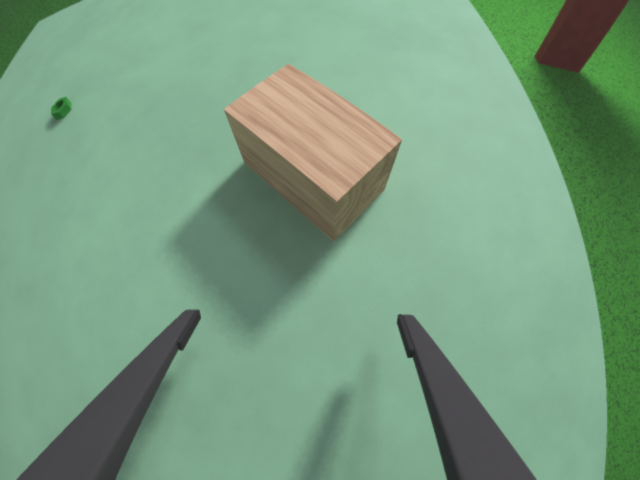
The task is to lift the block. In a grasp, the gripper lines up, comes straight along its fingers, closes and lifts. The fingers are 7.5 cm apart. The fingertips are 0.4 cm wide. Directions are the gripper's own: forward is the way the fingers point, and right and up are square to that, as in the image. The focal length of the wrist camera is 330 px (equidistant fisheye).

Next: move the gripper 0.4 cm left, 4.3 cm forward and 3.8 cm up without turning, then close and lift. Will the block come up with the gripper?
No.

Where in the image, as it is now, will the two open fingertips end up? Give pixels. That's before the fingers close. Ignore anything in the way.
(214, 190) and (377, 191)

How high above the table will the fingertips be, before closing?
1.7 cm

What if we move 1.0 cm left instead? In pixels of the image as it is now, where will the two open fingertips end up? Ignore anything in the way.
(176, 311) and (369, 318)

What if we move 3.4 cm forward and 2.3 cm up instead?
(218, 228) and (387, 229)

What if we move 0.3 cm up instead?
(199, 307) and (397, 312)

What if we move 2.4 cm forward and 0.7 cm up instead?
(215, 269) and (388, 272)

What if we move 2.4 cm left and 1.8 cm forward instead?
(165, 287) and (332, 294)

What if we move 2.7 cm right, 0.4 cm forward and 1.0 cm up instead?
(267, 287) and (463, 287)
